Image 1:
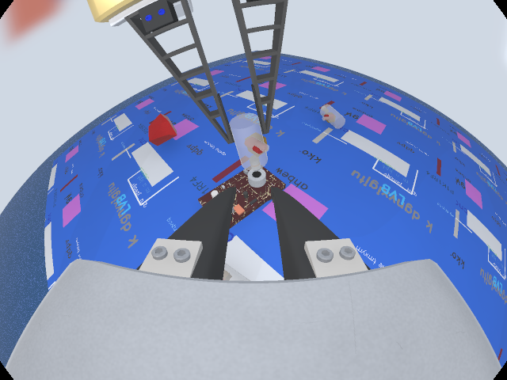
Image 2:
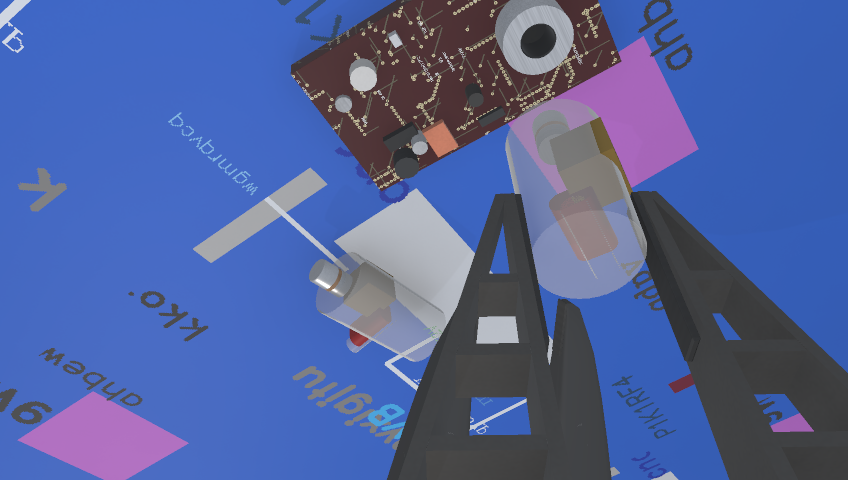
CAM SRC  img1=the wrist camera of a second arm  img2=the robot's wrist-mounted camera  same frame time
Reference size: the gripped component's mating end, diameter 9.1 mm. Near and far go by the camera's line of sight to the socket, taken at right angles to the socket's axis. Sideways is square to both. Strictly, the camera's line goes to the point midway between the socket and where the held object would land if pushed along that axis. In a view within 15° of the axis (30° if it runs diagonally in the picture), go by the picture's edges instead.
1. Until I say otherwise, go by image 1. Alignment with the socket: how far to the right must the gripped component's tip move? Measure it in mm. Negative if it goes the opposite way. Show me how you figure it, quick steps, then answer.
Tip at [256, 168], socket at [256, 174]
Gap along the axis ≈ 22.8 mm
Pushed straight in, it lands at [257, 183]
Its miss has a component of 0.2 px to the right
Scale that way ≈ 0.93 px/mm
Offset = 0.2 / 0.93 = 0.2 mm
Answer: -0.2
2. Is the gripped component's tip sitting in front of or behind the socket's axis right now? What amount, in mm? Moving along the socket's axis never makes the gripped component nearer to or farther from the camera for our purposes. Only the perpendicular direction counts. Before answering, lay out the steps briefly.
Image 1: tip at [256, 168], socket at [256, 174]
Image 2: tip at [549, 124], socket at [538, 41]
Let g be the gap along the axis, d the offset away from image 1's camera, and s the offset to the right in image 1
s ≈ 0.2 mm
In image 1 it looks 6.1 mm out along the axis: 0.69 g + 0.73 d = 6.1
In image 2 it looks 19.5 mm out along the axis: 0.47 g - 0.65 d + 0.59 s = 19.5
Solving: g = 22.9 mm, d = -13.3 mm
Answer: 13.3 mm in front
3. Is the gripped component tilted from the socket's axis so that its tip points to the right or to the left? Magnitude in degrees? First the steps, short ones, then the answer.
Tip at [256, 168]
50 mm back along its center line: [244, 124]
If it were straight, that would be at [252, 123]
The difference has a component of 7.8 px to the left
At about 1.28 px/mm, that's 7.8 / 1.28 = 6.1 mm
Its tail end leans asin(6.1 / 50) = 7° that way, so its tip points to the right
Answer: 7° right
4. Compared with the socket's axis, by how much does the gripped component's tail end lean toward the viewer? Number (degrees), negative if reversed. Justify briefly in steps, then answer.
Tip at [256, 168]
50 mm back along its center line: [244, 124]
If it were straight, that would be at [252, 123]
The difference has a component of 0.1 px toward the viewer
At about 0.65 px/mm, that's 0.1 / 0.65 = 0.2 mm
Its tail end leans asin(0.2 / 50) = 0° that way
Answer: 0
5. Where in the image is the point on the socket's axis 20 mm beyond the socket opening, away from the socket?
[255, 160]
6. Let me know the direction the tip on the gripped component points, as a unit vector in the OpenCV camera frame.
[0.19, 0.61, 0.77]
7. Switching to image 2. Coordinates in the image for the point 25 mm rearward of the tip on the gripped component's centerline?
[564, 177]
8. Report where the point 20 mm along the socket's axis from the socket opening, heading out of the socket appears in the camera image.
[558, 73]
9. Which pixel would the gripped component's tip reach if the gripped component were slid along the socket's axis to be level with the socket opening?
[528, 85]
